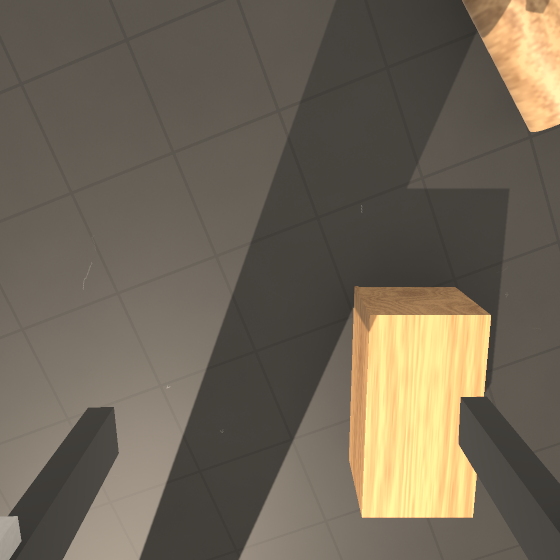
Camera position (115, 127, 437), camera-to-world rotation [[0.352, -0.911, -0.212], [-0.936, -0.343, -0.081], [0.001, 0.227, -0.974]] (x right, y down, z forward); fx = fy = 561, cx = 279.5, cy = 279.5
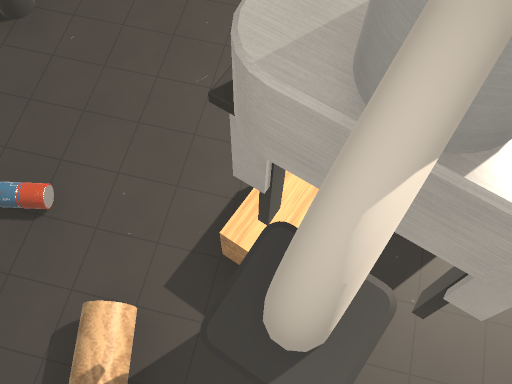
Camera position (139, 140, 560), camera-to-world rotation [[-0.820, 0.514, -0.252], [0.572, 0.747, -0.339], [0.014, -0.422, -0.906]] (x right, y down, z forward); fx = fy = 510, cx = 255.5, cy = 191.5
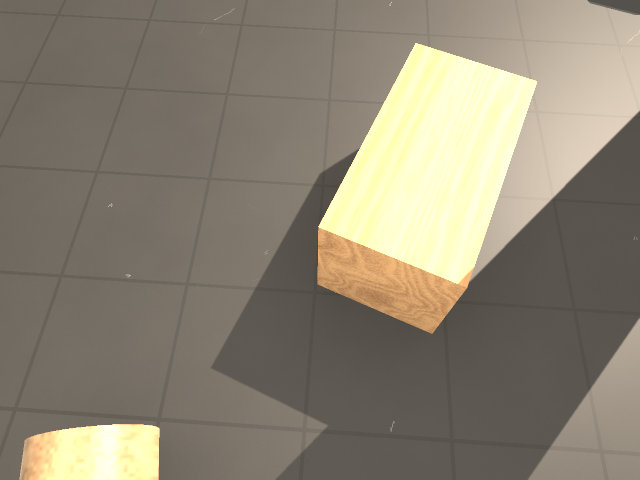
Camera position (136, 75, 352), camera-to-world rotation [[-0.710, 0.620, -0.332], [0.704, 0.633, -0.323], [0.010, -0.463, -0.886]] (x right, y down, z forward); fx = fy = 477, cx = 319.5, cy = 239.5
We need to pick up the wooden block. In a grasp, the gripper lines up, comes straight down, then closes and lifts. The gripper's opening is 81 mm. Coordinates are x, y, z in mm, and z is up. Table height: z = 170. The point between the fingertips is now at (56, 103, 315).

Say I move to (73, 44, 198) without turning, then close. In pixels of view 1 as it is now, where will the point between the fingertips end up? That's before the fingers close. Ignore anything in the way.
(422, 306)

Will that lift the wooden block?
Yes

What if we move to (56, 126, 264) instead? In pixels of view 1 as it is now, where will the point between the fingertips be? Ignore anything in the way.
(218, 324)

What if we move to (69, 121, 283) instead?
(243, 309)
